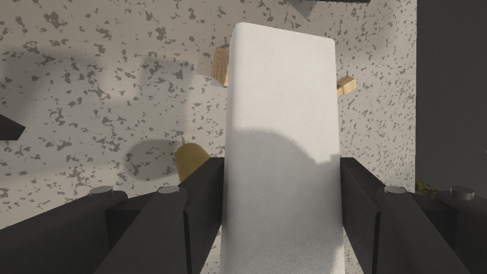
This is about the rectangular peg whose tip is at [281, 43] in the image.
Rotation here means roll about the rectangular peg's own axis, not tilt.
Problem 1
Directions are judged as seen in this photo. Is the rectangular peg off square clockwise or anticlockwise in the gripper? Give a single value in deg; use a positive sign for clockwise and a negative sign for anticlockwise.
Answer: 18.3
